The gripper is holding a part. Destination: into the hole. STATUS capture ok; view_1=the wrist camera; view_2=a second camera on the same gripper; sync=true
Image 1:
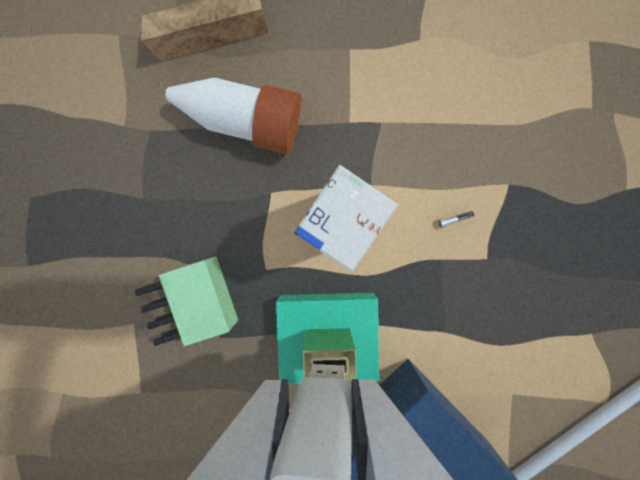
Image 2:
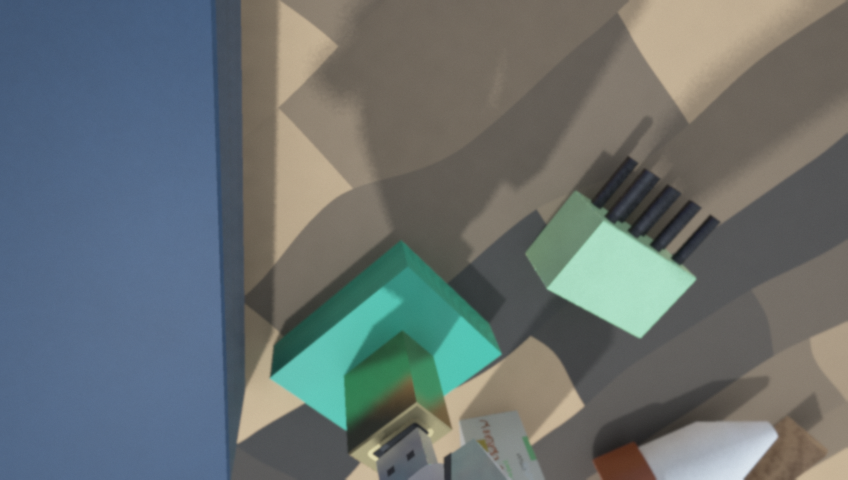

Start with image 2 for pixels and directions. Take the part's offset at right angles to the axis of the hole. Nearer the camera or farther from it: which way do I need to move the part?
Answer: Farther from it.

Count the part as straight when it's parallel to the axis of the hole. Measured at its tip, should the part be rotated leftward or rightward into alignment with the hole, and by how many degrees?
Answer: Rightward, 4°

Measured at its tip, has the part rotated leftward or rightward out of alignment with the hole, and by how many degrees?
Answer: Leftward, 4°

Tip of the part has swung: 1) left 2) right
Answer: 1

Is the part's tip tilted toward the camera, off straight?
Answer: No.

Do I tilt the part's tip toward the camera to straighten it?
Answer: Yes.
